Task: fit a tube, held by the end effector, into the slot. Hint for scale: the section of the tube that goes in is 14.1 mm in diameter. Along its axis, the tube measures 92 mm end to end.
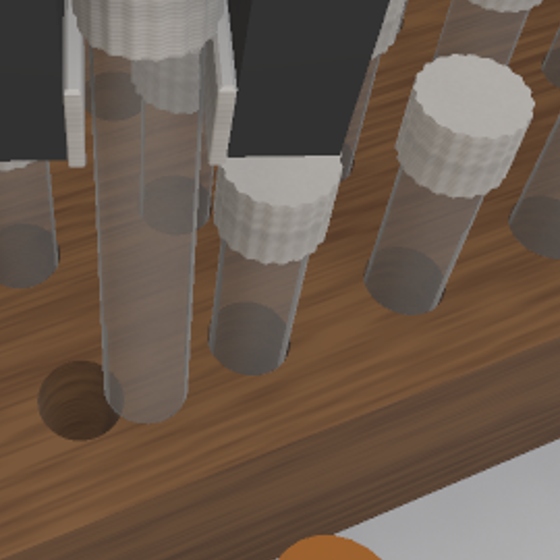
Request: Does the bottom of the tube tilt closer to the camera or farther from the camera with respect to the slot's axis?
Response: Closer

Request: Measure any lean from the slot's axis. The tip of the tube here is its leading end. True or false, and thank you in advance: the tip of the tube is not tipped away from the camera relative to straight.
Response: True

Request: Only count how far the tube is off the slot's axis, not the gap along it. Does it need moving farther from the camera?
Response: Yes.

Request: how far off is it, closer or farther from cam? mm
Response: closer, 1.6 mm

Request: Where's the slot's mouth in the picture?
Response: (80, 399)

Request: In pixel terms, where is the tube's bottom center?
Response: (145, 389)

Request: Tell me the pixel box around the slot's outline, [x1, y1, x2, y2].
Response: [37, 360, 124, 440]

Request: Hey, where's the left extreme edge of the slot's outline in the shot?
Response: (37, 400)

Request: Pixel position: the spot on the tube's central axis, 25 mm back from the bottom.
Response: (146, 297)

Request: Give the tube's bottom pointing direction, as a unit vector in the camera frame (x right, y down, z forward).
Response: [0.03, 0.74, 0.67]

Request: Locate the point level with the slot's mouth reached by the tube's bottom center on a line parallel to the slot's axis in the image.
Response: (145, 406)
